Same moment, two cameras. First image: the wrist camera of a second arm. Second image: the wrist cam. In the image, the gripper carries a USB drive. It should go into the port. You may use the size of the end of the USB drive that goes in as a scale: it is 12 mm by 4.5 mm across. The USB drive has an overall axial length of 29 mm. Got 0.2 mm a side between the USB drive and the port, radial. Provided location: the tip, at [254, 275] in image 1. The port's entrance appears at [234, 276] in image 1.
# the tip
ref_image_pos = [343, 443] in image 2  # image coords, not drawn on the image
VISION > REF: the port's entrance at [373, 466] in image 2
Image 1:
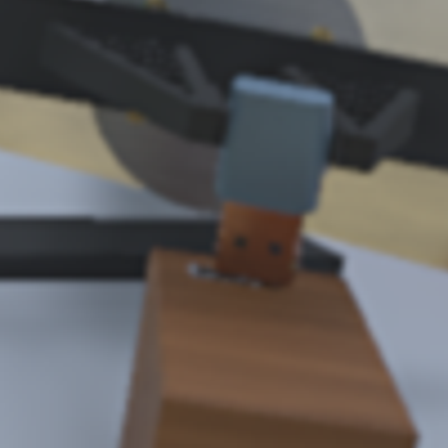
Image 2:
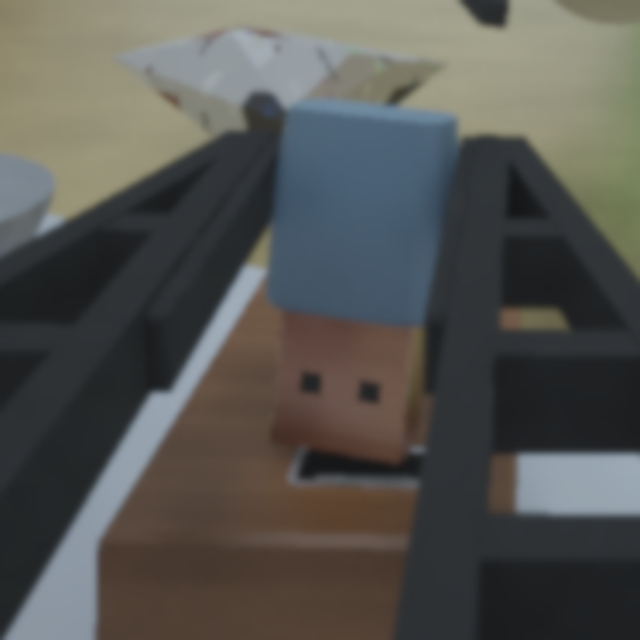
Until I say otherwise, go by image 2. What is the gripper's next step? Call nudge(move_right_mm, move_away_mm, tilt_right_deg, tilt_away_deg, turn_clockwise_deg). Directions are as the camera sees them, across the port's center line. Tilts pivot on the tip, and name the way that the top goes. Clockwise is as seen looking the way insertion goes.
nudge(2.6, -2.0, -3, -5, -13)

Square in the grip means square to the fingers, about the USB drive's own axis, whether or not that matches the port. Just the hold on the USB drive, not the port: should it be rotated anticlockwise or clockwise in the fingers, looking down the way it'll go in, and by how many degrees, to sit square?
Anticlockwise, 12°
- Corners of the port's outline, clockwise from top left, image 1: [193, 266], [272, 278], [275, 287], [194, 275]
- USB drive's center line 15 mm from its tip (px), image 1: [269, 182]
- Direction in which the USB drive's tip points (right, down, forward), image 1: [-0.10, 0.92, 0.38]
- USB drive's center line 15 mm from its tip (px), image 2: [359, 271]
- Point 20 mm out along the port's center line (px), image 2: [383, 240]
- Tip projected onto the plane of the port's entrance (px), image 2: [343, 455]
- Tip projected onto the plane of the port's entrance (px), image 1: [253, 282]

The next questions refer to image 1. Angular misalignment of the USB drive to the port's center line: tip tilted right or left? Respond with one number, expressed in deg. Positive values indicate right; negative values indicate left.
1

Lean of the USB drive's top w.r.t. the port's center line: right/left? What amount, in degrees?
Left, 1°

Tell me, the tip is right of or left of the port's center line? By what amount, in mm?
Right, 3.0 mm

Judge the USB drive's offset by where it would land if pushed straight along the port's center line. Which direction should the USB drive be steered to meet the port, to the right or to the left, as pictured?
It should be steered to the left.

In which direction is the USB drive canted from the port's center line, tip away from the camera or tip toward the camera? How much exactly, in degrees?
Away, 6°
